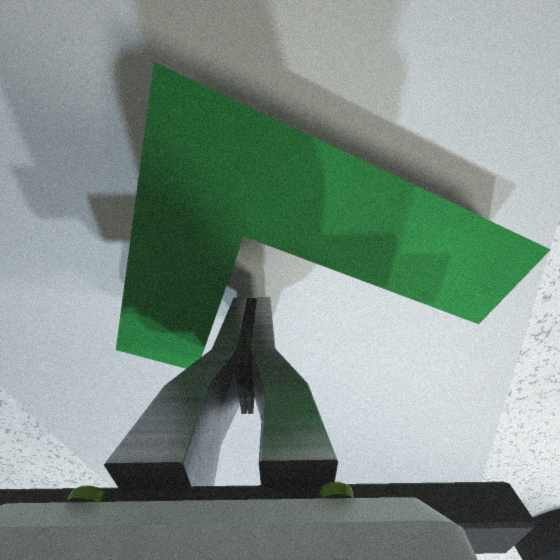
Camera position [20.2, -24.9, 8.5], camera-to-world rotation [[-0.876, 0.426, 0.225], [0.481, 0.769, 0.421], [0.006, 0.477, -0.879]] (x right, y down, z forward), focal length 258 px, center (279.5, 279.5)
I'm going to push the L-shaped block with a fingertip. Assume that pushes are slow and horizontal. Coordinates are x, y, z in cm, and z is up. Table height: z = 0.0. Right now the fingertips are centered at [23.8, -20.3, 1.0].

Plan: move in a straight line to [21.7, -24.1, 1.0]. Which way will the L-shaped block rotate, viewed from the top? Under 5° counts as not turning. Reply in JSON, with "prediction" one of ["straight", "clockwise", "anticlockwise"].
{"prediction": "clockwise"}
